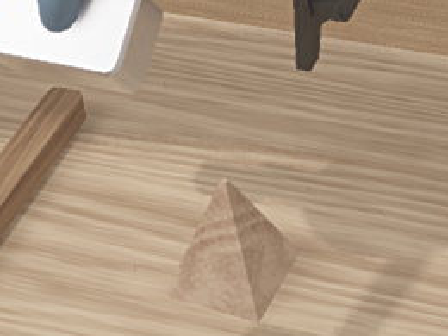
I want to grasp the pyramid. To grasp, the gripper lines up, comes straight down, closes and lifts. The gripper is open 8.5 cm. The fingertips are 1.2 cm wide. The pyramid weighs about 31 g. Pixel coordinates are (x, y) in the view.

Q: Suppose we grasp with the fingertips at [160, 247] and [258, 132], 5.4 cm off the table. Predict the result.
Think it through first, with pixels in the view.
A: Way in: clear.
The fingers overlap it by 0.6 cm from their tips.
Width at the pads: 0.6 cm
Once gripped, the pads press on it about 20° from head-on.
Weight: about 31 g
Center of mass: [231, 249], 0.2 cm horizontally from the middle of where it's gripped
The pads can hold that.
Answer: It's held firmly, and lifts cleanly.
